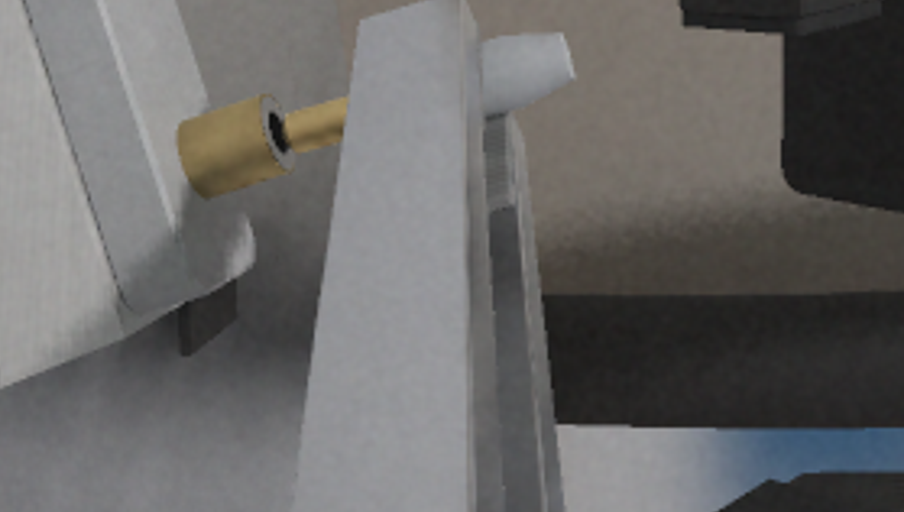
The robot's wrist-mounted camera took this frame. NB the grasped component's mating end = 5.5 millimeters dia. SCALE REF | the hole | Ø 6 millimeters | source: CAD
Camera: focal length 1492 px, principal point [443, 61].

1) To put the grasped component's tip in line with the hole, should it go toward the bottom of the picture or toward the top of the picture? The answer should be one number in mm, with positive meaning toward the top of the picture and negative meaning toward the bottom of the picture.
0.7

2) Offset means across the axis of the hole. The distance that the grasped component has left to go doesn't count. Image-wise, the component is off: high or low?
Low

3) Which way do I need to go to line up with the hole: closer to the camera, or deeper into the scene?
Deeper into the scene.

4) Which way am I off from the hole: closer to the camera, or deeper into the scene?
Closer to the camera.

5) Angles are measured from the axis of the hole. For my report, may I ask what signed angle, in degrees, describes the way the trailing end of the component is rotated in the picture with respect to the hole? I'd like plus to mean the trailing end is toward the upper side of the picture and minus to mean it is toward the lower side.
-2°
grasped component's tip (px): [288, 134]
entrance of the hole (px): [277, 132]
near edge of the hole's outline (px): [271, 135]
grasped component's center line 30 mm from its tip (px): [507, 73]
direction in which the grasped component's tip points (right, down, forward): [-0.94, 0.27, 0.20]
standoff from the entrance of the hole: 2.1 mm
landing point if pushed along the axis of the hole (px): [273, 139]
